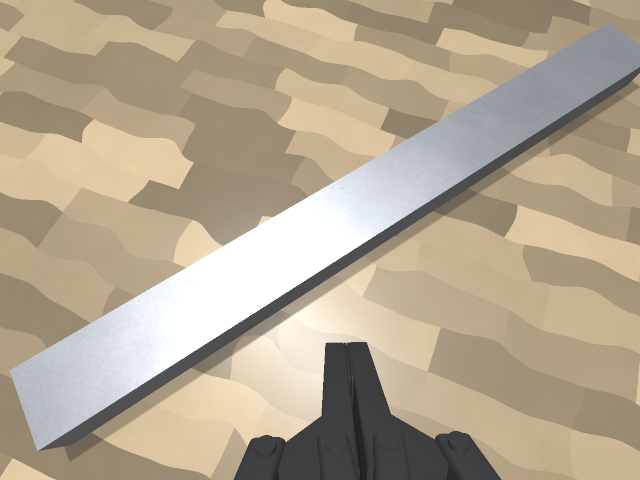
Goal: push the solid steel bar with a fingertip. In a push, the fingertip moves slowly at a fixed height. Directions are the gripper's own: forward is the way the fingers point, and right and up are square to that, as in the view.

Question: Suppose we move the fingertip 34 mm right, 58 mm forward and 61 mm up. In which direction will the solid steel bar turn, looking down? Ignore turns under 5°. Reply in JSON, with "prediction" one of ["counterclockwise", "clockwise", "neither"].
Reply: {"prediction": "neither"}

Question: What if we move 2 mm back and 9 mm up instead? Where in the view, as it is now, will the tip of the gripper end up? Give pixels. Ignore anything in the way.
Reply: (346, 345)
